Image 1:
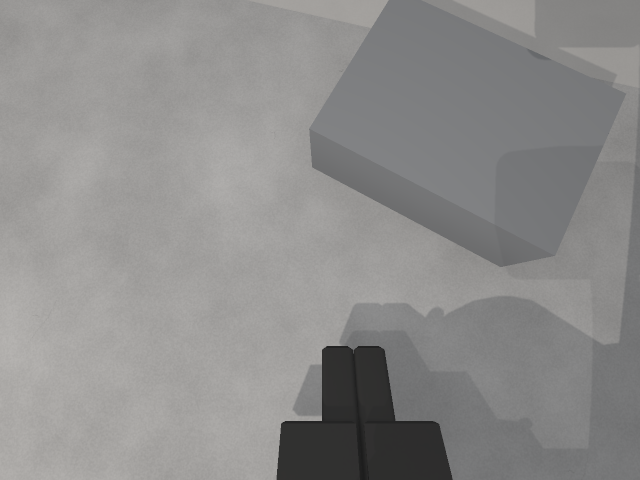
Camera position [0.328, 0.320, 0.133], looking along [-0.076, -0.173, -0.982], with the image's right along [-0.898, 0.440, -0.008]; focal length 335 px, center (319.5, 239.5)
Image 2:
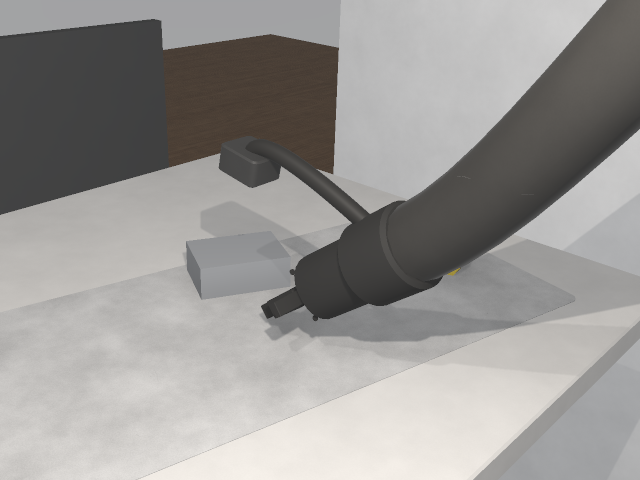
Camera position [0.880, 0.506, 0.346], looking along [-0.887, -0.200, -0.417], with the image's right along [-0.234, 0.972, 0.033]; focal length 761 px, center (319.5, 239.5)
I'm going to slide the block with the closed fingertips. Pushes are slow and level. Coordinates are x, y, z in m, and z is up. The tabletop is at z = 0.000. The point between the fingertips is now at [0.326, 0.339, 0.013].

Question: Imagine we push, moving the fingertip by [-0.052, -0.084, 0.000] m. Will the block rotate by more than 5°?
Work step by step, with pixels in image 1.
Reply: The push goes from [352, 353] to [373, 95].
In image 1, it goes mostly up.
The center of mass is at [450, 134]. Projected to the push's height, it's at [448, 138].
The push's line passes left of the center of mass.
Pushing up, left of the center of mass, turns it clockwise.
Answer: Yes.

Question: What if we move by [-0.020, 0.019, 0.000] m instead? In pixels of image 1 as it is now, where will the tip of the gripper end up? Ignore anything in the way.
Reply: [430, 377]

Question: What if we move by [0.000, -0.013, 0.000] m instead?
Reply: [335, 319]

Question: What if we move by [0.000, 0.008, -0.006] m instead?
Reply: [361, 372]

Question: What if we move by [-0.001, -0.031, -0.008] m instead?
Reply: [316, 273]

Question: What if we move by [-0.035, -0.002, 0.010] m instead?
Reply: [449, 301]
